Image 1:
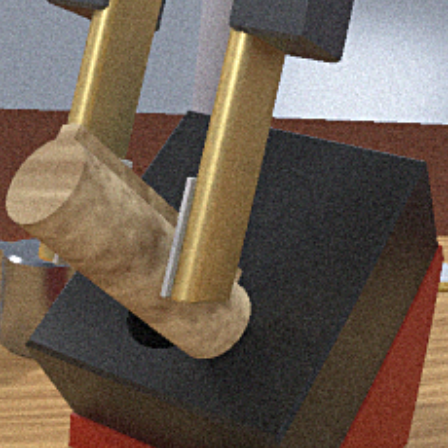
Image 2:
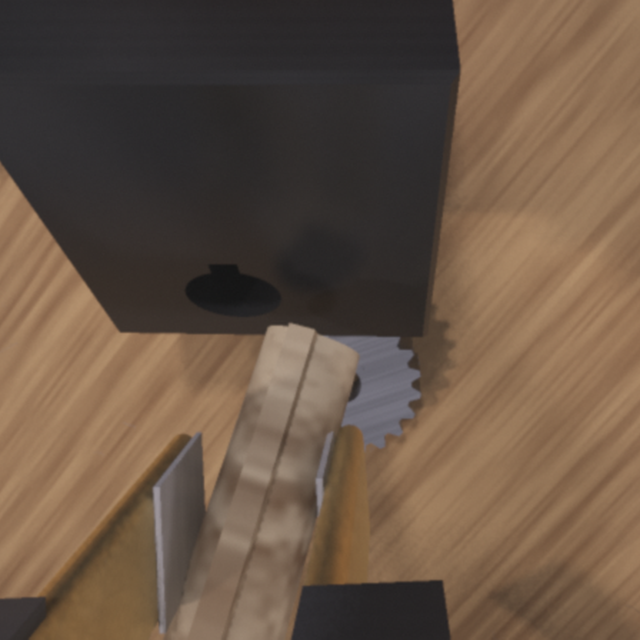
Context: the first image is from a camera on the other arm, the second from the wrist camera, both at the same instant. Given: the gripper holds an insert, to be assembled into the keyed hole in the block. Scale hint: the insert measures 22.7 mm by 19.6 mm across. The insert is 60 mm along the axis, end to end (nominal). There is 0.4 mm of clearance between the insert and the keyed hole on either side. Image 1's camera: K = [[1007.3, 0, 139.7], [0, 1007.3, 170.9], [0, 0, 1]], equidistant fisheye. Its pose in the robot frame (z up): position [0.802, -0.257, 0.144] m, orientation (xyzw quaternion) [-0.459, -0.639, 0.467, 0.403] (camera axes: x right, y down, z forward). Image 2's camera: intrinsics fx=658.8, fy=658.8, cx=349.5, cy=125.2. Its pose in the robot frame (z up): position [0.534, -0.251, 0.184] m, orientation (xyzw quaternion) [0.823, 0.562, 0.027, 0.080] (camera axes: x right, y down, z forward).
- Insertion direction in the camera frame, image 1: [0.30, 0.66, 0.69]
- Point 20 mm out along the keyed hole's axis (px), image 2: (218, 391)
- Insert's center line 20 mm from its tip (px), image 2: (281, 447)
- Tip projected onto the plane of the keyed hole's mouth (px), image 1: (223, 341)
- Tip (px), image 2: (313, 342)
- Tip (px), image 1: (213, 319)
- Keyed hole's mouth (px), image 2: (233, 295)
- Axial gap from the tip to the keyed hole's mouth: 0.009 m
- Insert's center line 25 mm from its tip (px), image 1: (149, 267)

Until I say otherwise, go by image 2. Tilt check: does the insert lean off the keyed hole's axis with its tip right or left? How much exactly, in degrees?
12° right

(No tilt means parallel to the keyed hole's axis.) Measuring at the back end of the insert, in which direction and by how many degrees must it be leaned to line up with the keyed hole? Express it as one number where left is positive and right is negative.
-12°
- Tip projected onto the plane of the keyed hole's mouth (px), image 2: (316, 301)

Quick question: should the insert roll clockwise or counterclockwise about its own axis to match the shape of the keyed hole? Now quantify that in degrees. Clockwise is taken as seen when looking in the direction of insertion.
3° clockwise
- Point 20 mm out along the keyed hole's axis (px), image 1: (141, 265)

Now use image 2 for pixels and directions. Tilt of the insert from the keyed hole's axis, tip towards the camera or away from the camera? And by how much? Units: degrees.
14° towards

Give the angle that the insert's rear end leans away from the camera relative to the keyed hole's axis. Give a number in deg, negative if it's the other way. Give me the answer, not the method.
14
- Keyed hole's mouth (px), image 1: (166, 313)
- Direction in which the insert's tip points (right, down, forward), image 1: [0.59, 0.54, 0.60]

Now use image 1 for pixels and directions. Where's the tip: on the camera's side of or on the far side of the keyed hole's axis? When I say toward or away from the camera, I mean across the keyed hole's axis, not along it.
Camera's side

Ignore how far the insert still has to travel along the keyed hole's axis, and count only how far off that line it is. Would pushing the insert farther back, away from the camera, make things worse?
No

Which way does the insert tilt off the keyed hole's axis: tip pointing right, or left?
Right

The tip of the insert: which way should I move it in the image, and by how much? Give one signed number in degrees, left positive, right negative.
18°
